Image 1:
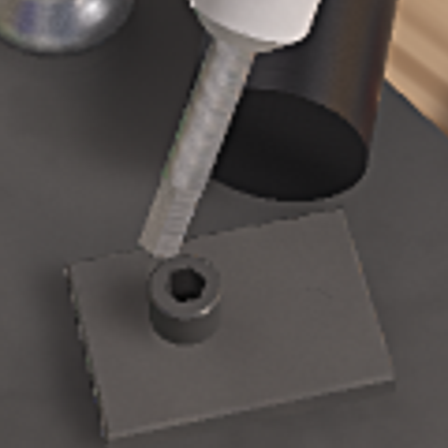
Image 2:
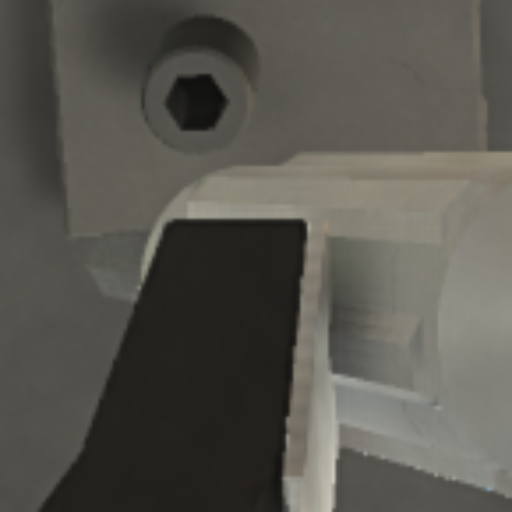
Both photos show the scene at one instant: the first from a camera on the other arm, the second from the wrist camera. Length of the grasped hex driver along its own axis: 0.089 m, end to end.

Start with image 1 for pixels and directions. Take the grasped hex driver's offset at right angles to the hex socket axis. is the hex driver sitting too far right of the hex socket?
no
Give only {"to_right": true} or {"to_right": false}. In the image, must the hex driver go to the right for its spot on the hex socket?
{"to_right": true}
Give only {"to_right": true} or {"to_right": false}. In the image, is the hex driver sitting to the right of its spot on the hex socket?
{"to_right": false}
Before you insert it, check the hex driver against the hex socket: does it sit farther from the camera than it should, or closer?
Closer
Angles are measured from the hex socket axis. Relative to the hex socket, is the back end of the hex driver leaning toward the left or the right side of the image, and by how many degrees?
Toward the right side, 20 degrees
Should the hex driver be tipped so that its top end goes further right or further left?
left
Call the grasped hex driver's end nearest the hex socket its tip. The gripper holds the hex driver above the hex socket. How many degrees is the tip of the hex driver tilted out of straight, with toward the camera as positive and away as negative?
+28°
